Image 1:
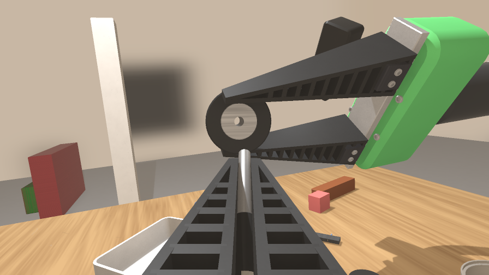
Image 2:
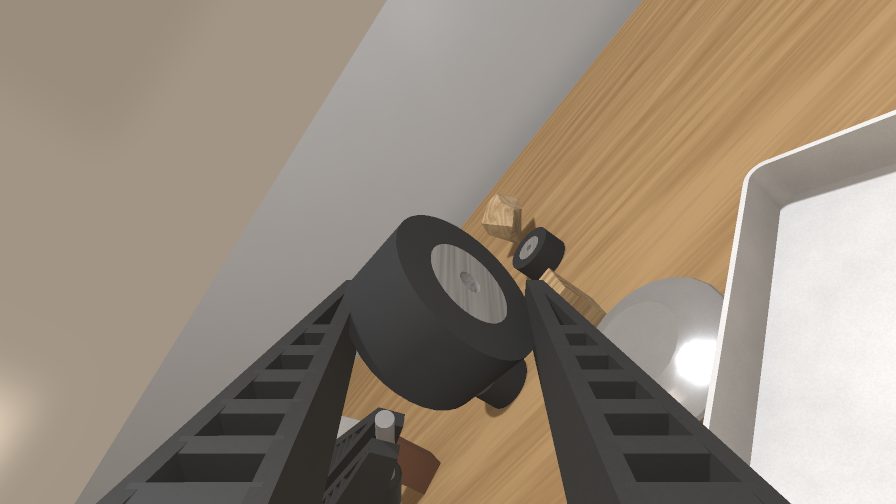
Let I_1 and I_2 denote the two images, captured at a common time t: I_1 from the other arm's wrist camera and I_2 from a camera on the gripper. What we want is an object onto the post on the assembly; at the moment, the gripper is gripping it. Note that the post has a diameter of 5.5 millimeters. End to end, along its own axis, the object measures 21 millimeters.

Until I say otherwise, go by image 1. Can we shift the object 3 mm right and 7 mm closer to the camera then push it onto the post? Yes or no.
No. Tilt the object's tail end 8° right and 35° closer to the camera, pivoting on its leading end. Then make that move, and slide it straight on.
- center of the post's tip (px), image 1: [244, 153]
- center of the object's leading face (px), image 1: [239, 121]
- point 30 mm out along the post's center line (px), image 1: [244, 116]
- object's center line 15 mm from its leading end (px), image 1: [236, 120]
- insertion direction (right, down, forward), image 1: [0.00, 0.64, -0.76]
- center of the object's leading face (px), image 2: [413, 335]
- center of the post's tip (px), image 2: [384, 418]
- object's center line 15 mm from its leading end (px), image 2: [453, 297]
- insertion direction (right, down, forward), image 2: [-0.07, 0.74, 0.67]
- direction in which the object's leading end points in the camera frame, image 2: [-0.63, 0.64, 0.45]
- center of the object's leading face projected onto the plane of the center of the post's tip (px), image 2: [411, 411]
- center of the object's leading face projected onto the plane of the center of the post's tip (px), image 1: [238, 164]
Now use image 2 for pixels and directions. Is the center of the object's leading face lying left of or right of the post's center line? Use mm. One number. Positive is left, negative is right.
-8
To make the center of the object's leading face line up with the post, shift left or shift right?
left
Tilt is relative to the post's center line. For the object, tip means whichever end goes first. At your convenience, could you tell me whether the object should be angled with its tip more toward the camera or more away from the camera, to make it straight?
Away
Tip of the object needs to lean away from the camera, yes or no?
Yes
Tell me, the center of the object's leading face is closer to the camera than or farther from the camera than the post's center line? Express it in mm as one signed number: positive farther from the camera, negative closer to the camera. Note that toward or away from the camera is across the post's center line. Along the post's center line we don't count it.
2
